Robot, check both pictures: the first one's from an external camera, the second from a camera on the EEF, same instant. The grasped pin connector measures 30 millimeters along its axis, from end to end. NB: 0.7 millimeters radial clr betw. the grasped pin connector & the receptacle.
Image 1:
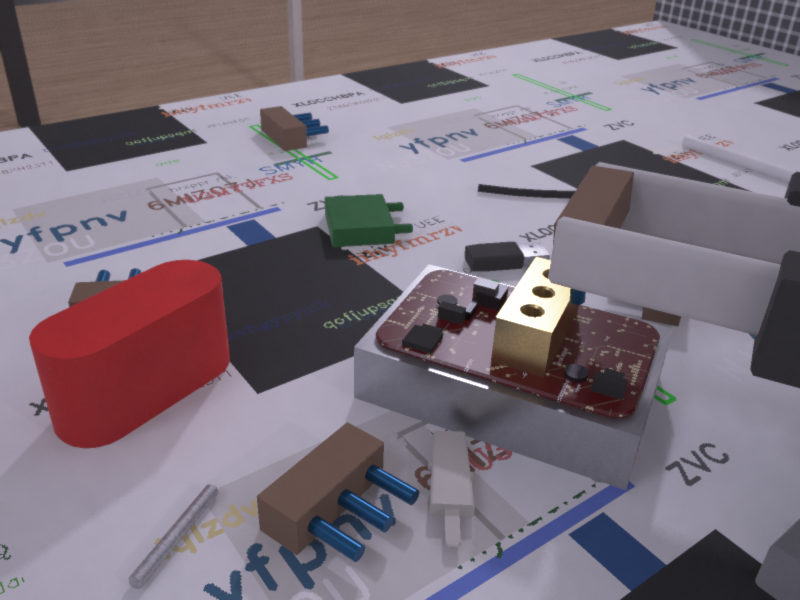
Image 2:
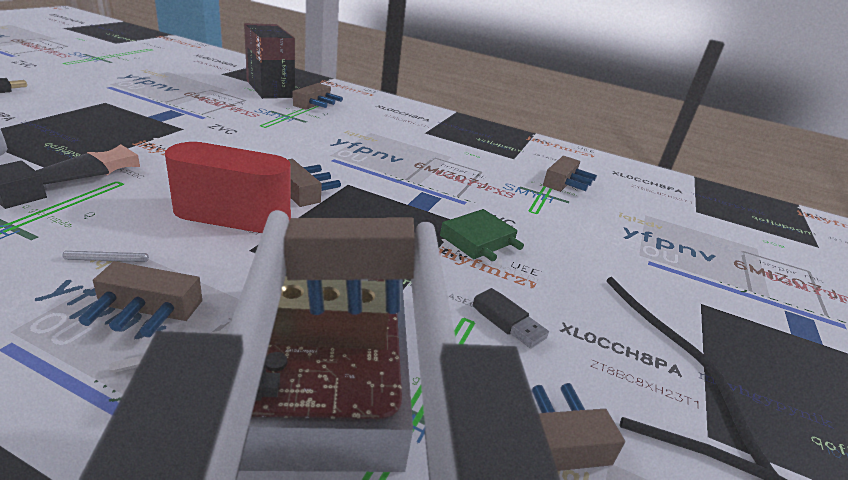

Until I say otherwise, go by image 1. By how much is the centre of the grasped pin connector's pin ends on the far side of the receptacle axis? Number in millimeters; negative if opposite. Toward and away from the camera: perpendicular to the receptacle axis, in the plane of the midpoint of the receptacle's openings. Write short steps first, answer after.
Image 1: leading end at [588, 279], receptacle at [543, 291]
Image 2: leading end at [355, 310], receptacle at [328, 293]
Let g be the gap along the axis, d the offset away from image 1's camera, and s the offset to the right in image 1
s ≈ 13.0 mm
In image 1 it looks 6.2 mm out along the axis: 0.86 g + 0.52 d - 0.02 s = 6.2
In image 2 it looks 8.6 mm across the axis (right is positive): 0.99 d + 0.12 s = 8.6
Solving: g = 3.2 mm, d = 7.1 mm
Answer: 7.1

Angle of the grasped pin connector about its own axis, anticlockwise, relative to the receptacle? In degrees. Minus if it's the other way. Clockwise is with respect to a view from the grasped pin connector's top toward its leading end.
-2

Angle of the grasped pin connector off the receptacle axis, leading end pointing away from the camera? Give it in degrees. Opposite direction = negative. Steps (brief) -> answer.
If it were straight, the grasped pin connector would be seen about 60° from end-on
It's seen about 55° from end-on
Its top leans 60 - 55 = 5° nearer to the camera, so its leading end points further from the camera
Answer: 5

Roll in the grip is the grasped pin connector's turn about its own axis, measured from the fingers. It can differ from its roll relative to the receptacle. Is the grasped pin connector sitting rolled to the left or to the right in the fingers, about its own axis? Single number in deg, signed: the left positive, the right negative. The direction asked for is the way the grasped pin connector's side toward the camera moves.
2

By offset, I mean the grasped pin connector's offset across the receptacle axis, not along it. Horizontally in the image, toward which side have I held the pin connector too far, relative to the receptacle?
The right.

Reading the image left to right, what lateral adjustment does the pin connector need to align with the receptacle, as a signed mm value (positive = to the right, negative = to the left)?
-13.0 mm
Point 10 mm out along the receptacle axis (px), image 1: [547, 264]
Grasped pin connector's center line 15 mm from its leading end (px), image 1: [592, 238]
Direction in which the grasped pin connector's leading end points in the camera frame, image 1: [0.07, 0.80, 0.60]
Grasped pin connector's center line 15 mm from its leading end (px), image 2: [352, 270]
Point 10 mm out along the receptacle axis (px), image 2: [329, 269]
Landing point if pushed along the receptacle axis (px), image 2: [354, 317]
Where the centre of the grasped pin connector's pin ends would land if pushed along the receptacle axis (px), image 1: [587, 287]

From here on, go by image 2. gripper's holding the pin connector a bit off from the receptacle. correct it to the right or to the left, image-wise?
to the left
